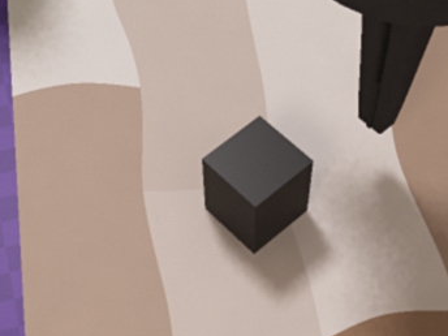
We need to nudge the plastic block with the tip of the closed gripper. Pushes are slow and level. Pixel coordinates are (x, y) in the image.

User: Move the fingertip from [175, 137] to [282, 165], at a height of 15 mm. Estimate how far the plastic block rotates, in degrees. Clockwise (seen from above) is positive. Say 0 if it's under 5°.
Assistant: 46
